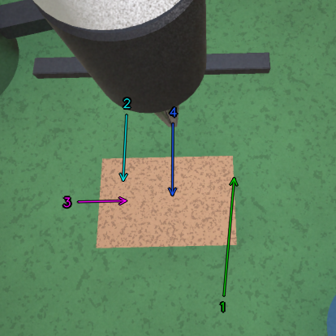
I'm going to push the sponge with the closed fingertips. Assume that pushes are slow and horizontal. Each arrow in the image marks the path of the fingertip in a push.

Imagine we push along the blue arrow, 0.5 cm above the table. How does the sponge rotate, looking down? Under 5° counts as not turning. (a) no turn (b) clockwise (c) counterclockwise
a
